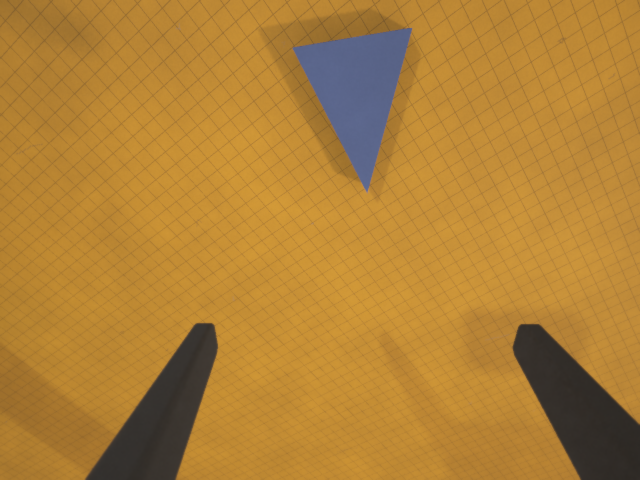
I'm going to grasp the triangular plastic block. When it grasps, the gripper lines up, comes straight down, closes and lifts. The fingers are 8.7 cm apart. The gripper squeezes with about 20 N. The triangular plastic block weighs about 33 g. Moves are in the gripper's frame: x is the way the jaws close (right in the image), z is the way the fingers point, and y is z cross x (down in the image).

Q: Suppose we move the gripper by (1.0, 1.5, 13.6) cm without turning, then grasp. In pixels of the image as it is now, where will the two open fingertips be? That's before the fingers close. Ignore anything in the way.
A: (291, 205) and (433, 204)

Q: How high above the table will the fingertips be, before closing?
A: 0.4 cm

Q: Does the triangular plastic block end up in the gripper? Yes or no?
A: No

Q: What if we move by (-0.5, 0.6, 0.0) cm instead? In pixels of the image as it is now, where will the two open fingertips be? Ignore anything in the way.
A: (204, 352) and (494, 353)

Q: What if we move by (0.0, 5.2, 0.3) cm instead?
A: (238, 441) and (480, 444)

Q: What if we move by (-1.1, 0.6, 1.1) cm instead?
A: (192, 328) and (461, 329)

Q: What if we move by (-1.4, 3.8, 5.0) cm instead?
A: (225, 324) and (418, 325)
